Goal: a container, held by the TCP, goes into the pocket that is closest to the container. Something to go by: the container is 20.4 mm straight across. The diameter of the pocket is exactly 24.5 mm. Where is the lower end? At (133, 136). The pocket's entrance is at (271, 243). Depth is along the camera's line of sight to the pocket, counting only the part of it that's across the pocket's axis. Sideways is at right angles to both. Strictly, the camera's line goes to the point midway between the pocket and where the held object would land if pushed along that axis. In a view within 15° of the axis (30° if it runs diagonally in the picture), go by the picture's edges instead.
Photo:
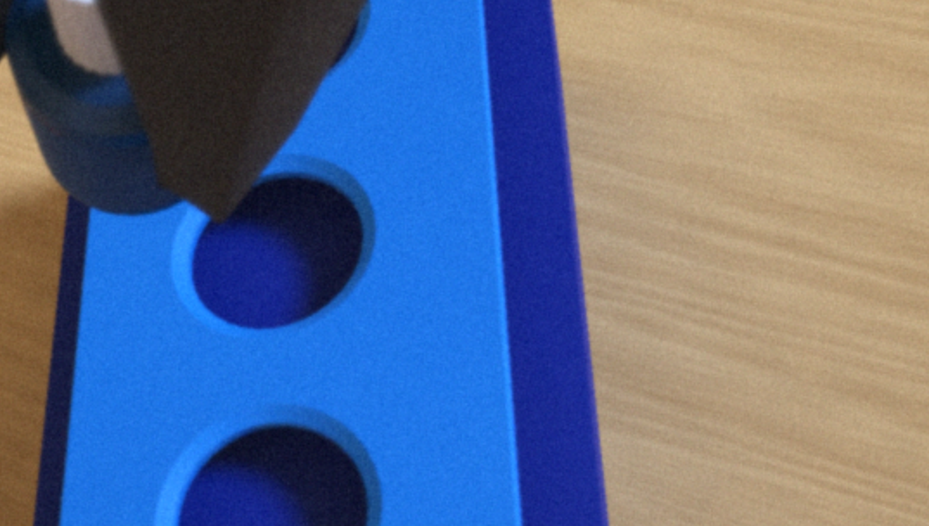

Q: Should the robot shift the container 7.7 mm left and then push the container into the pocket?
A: No. That move goes the wrong way. Swing the container's rear end 10° left and 19° to the far side, pivoting on its lower end. Shift the container 7.7 mm right. Then push it straight in.

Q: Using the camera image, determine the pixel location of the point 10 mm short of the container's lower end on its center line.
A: (125, 94)

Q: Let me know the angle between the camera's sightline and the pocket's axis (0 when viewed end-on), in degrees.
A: 36°

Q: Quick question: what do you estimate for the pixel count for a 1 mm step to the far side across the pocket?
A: 6.1

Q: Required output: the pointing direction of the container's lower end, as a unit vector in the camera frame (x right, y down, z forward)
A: [-0.01, 0.23, 0.97]

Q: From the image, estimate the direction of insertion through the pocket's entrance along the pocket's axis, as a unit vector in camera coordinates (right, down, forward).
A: [0.29, 0.42, 0.86]

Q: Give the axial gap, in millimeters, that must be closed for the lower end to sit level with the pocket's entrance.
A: 32.1 mm

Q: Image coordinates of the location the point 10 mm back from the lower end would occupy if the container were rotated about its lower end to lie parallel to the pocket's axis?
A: (97, 79)

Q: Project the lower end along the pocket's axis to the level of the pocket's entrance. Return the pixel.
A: (225, 279)

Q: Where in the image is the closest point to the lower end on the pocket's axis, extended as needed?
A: (189, 93)
